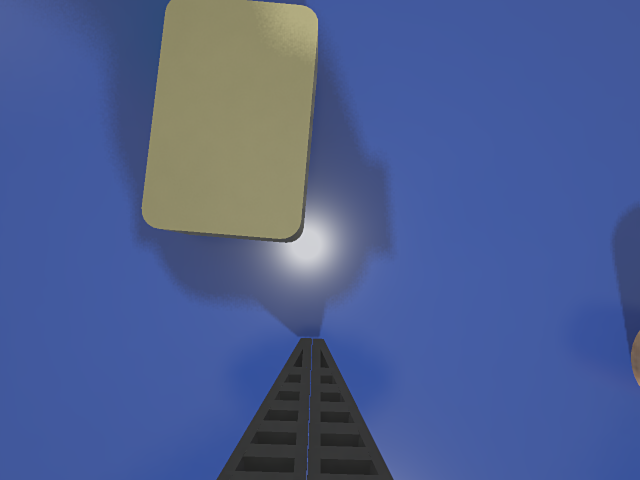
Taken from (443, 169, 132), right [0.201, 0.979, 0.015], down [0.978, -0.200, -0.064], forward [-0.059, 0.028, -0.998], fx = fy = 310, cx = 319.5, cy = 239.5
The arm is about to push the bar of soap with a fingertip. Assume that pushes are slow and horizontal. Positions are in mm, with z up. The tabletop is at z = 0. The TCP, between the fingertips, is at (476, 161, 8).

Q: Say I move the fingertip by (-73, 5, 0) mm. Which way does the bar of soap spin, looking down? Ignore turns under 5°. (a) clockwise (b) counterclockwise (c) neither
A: b

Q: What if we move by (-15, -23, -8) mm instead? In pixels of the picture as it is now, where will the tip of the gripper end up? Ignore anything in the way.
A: (250, 318)
